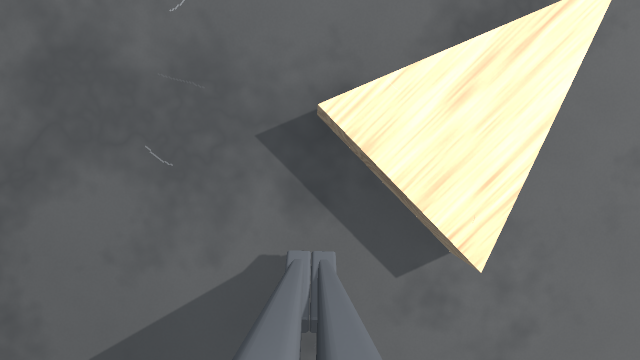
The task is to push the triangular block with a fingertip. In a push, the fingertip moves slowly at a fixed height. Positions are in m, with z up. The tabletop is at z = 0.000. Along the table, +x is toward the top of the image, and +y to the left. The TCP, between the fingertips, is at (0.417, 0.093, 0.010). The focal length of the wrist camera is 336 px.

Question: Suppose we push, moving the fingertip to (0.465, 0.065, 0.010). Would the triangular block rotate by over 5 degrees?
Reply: Yes.
